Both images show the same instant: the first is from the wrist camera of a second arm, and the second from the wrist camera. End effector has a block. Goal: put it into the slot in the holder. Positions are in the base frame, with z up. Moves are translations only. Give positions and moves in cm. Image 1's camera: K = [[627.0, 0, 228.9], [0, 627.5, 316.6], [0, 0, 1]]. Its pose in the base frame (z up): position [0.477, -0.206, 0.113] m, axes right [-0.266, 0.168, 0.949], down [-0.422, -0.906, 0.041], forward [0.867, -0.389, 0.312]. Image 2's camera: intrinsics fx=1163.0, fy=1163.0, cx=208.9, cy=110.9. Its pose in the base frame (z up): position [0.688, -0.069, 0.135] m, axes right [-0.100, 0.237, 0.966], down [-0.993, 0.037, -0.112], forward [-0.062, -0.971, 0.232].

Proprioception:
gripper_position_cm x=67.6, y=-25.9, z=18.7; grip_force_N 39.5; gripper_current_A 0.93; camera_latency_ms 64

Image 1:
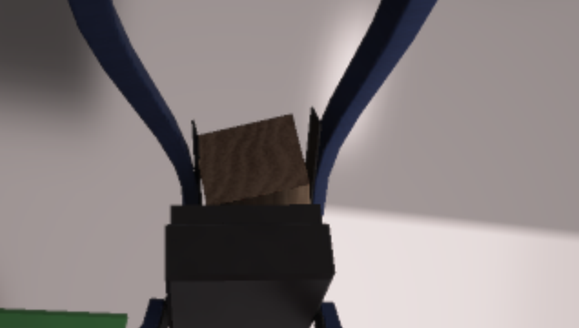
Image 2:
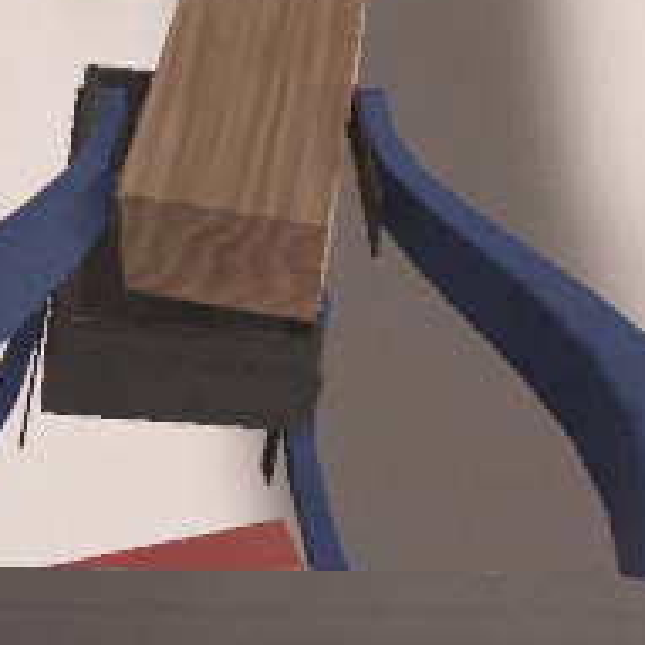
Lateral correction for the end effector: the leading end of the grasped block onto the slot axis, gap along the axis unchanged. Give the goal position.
x=68.0, y=-26.3, z=18.0
